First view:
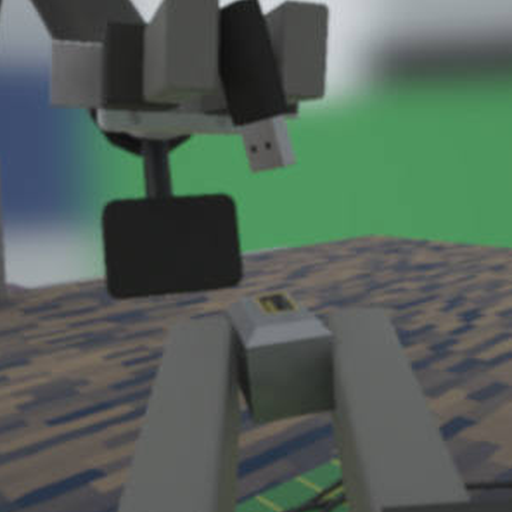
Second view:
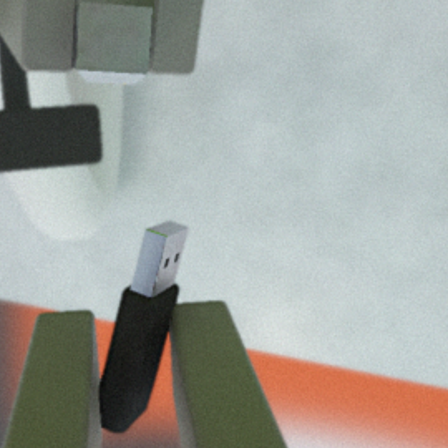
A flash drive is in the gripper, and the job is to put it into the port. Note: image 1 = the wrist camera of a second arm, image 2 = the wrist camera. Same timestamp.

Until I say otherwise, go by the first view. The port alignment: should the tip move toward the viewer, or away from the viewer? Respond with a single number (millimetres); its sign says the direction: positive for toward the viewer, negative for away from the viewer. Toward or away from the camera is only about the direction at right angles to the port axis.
+34.8
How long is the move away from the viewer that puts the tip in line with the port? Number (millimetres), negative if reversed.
-34.8
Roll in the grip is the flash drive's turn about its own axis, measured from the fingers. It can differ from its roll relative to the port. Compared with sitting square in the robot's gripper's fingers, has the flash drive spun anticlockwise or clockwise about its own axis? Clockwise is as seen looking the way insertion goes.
Anticlockwise
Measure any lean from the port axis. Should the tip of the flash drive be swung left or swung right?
It should be swung left.
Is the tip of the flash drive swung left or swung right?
It's swung right.
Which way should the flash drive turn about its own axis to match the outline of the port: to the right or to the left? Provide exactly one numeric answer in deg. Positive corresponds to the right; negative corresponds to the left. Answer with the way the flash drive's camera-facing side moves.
-32
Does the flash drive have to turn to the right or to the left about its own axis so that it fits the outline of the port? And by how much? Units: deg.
Left, 32°
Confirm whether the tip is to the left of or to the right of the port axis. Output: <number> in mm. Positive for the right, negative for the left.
+2.4
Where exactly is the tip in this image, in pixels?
[273, 168]
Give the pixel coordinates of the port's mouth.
[275, 302]
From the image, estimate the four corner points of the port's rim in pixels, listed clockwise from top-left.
[256, 297], [281, 293], [296, 309], [268, 313]
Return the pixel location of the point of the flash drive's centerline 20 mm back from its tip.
[252, 87]
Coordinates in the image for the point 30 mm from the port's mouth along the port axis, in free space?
[260, 147]
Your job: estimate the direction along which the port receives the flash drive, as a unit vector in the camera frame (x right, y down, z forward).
[0.10, 0.99, 0.13]
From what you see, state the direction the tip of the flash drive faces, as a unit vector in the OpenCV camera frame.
[0.26, 0.96, 0.15]
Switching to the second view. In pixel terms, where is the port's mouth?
[112, 81]
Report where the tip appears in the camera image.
[168, 227]
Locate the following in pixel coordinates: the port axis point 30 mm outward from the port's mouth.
[104, 208]
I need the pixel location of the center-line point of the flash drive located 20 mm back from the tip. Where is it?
[143, 325]
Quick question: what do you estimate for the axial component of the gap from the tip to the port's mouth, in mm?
24.0 mm
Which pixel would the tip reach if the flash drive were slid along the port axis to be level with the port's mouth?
[179, 96]
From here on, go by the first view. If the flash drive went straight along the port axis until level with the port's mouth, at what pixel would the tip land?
[282, 264]
